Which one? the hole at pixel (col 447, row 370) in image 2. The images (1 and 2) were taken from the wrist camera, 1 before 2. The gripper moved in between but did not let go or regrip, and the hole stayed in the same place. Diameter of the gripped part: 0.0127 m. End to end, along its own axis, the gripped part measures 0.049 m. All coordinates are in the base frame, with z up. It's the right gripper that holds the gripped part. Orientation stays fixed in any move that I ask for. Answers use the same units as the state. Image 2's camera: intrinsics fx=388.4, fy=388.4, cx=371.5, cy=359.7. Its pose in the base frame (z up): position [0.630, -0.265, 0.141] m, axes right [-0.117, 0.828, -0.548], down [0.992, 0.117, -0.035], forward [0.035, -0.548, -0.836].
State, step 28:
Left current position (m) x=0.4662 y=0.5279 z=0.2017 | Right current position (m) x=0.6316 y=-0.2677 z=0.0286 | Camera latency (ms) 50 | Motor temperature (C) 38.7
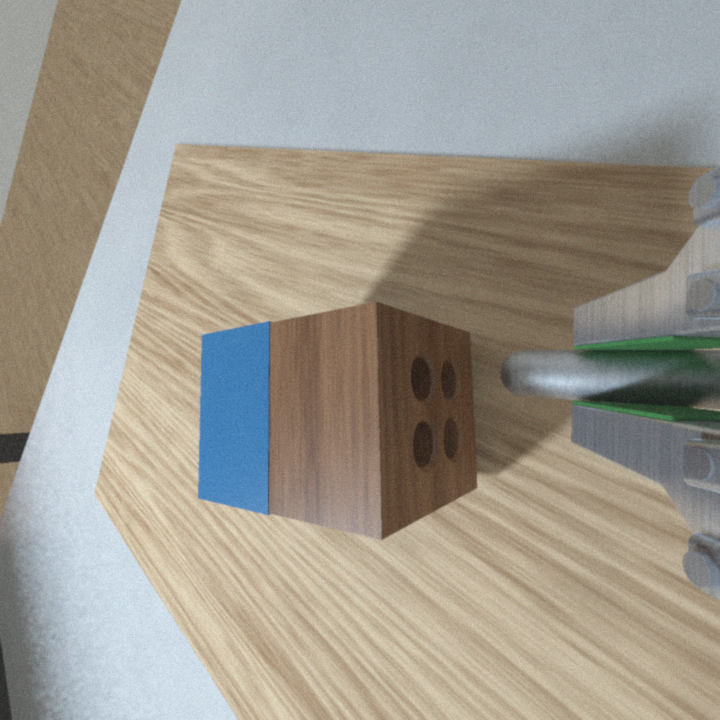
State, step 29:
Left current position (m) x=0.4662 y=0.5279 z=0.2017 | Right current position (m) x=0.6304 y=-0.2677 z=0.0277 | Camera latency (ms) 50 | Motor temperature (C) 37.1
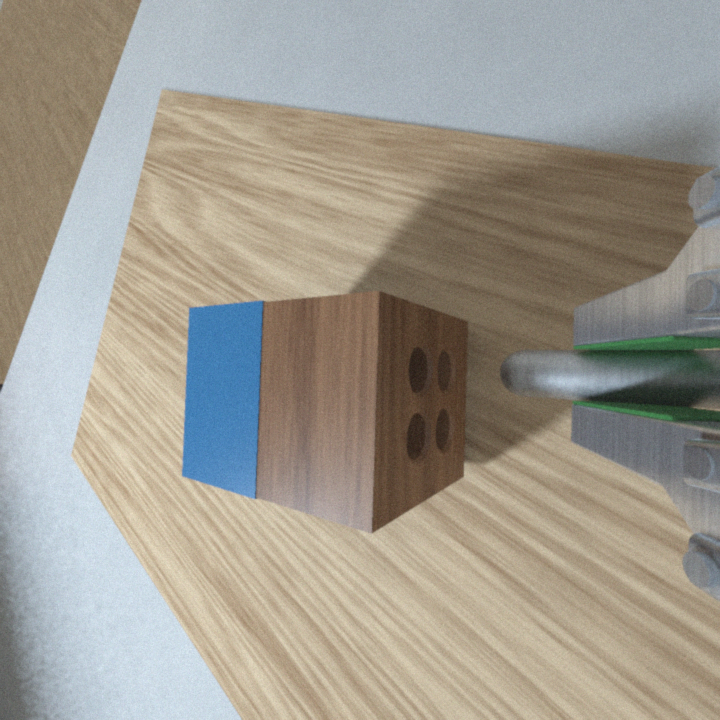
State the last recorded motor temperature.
37.1 C
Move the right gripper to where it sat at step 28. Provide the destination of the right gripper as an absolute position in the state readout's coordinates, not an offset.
x=0.6316 y=-0.2677 z=0.0286
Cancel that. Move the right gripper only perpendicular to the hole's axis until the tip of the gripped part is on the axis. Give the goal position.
x=0.6305 y=-0.2677 z=0.0217
